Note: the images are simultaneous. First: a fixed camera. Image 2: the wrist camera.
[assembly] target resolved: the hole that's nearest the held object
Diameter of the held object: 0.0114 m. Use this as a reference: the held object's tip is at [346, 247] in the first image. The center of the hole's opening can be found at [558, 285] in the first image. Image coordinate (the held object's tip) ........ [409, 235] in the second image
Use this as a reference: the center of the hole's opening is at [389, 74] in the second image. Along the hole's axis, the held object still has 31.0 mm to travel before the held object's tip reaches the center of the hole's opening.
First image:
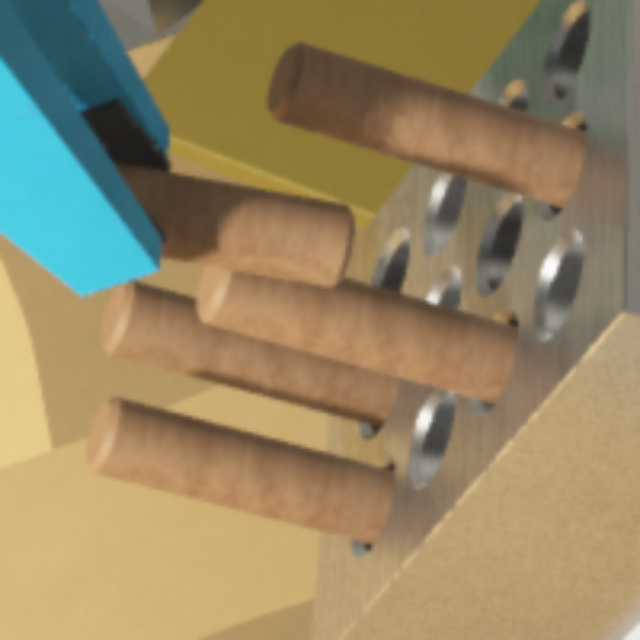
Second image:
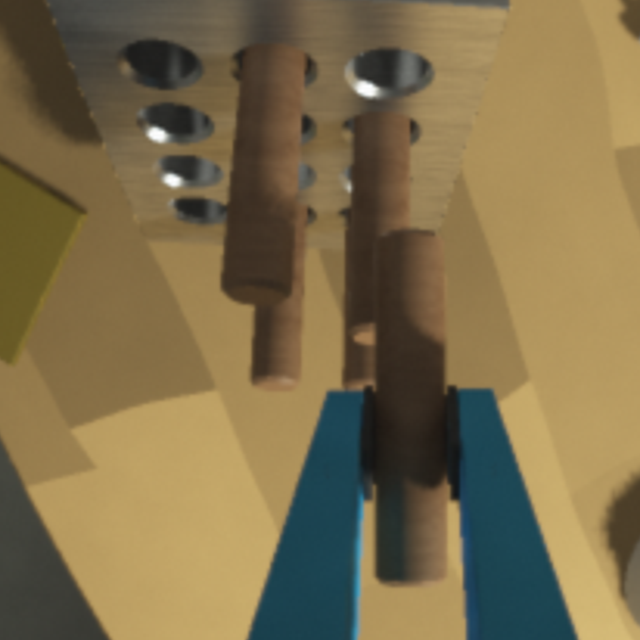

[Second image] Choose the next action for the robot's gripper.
Swing the held object's back end 9° toward the viewer, pivoting on its leading end. Move the held object 3.4 mm to the left and 1.0 mm toward the viewer. Then slide it straight in.
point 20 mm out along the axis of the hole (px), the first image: [424, 245]
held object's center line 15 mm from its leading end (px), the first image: [235, 227]
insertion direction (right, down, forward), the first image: [0.85, 0.30, 0.44]
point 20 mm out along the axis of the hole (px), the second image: [388, 173]
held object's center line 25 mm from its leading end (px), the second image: [410, 389]
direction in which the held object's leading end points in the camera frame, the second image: [-0.01, -0.95, 0.31]
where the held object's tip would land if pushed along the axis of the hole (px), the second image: [408, 77]
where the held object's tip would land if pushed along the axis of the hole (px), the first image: [555, 308]
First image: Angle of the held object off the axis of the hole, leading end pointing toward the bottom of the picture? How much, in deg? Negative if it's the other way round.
-6
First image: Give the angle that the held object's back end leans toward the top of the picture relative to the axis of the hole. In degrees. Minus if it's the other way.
-6
